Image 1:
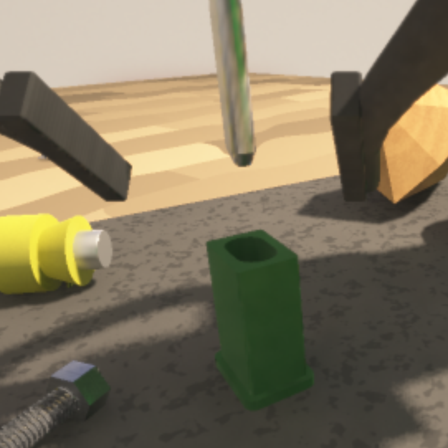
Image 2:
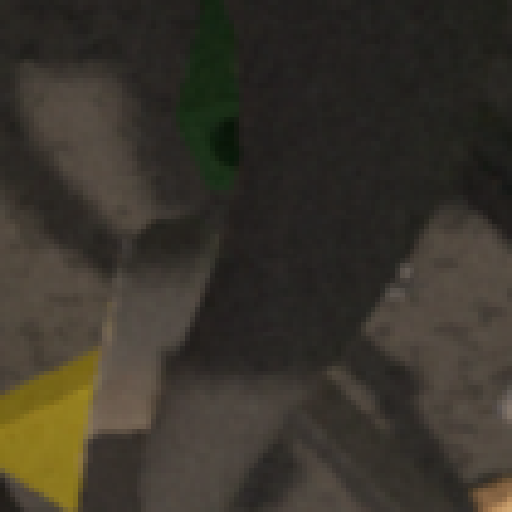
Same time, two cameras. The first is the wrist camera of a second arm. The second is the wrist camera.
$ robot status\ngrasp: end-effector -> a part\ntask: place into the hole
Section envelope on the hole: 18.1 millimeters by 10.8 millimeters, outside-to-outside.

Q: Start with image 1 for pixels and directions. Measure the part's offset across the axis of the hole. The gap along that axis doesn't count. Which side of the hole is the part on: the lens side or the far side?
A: the far side
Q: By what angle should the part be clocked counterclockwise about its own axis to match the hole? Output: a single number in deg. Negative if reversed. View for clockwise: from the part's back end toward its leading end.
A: 9
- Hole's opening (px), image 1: (250, 248)
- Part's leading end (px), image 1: (242, 163)
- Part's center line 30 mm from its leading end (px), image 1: (229, 41)
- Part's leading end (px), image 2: (177, 228)
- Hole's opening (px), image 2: (270, 138)
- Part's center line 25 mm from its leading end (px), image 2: (151, 374)
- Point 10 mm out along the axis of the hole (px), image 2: (263, 183)
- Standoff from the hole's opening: 0.0202 m
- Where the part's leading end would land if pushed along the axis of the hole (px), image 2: (196, 132)
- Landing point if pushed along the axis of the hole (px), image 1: (249, 234)
